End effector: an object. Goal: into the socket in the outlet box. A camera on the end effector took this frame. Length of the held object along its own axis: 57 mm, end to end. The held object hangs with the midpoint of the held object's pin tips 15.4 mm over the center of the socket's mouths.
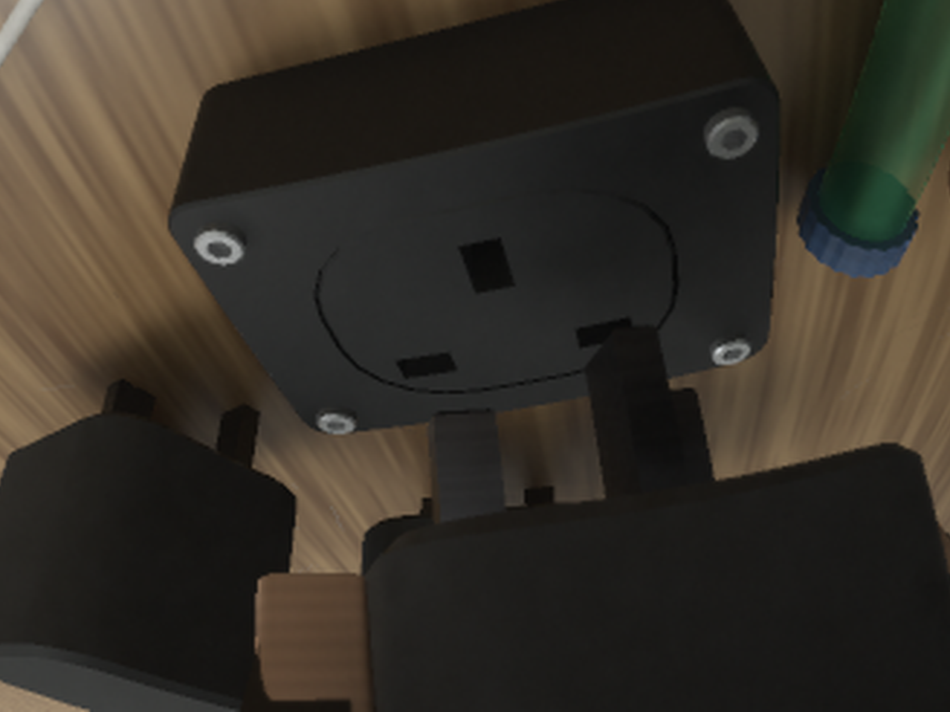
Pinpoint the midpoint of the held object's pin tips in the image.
(592, 374)

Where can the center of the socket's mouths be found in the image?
(500, 306)

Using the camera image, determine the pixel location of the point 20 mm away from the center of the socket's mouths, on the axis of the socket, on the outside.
(511, 464)

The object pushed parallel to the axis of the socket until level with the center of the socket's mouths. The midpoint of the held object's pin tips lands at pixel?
(573, 251)

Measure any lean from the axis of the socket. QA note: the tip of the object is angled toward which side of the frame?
Left

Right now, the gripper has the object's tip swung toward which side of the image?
Left

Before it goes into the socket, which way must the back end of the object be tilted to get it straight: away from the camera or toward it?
The back end must be tilted 13° toward the camera.

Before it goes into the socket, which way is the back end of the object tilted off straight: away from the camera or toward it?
The back end is tilted 13° away from the camera.

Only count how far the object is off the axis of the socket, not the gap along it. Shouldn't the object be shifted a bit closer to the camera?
No

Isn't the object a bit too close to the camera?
Yes

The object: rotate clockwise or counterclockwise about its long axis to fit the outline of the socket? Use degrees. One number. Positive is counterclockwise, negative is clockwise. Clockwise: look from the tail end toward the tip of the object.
21

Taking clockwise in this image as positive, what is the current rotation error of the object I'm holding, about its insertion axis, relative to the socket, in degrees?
+21°

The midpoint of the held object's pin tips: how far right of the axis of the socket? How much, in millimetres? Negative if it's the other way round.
9

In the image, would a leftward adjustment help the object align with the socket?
Yes

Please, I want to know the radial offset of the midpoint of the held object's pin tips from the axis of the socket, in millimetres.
12 mm
